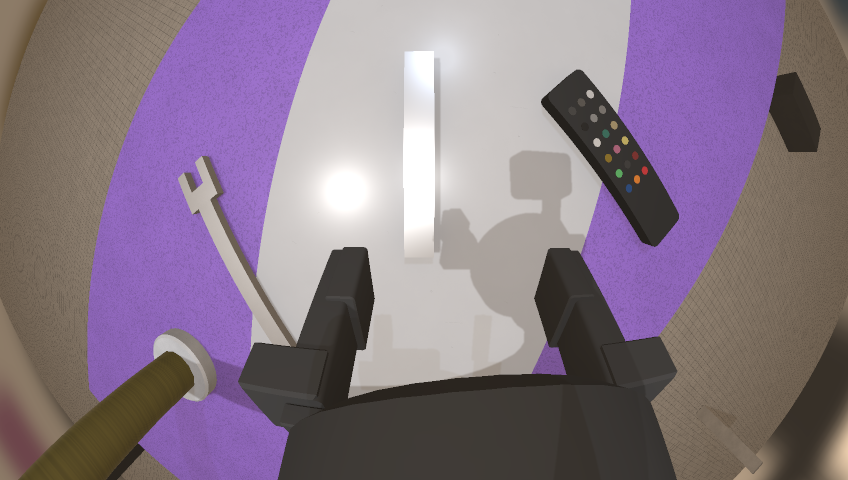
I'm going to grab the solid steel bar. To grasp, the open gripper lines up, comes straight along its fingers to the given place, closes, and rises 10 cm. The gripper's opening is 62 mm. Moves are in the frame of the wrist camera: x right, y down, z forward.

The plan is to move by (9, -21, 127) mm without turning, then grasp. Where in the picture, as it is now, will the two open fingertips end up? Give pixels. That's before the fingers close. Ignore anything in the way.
(410, 229) and (491, 230)

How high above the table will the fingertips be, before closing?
11 mm

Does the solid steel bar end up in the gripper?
No

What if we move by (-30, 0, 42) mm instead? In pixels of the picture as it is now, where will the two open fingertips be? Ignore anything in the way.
(327, 265) and (450, 266)

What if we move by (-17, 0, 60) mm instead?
(359, 262) and (472, 263)

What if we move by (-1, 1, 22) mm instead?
(377, 271) and (520, 272)

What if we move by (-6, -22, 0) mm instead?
(354, 213) and (524, 214)
